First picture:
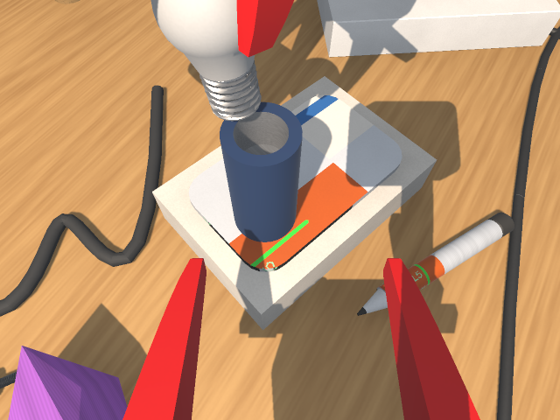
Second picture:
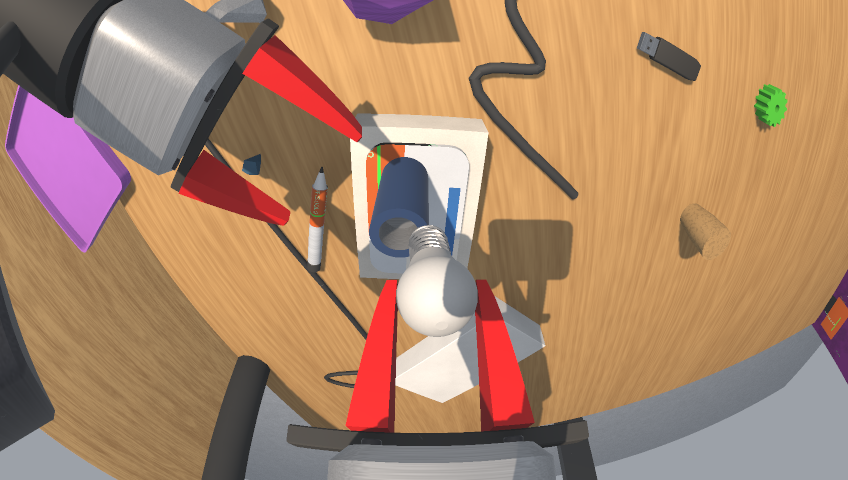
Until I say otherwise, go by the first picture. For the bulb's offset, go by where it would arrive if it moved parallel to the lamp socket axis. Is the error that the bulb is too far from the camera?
Yes

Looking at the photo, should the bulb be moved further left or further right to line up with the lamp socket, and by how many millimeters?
Further right, 7 mm

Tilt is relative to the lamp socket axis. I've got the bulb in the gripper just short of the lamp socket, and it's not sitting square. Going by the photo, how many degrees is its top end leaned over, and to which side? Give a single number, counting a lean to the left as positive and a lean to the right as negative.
6°
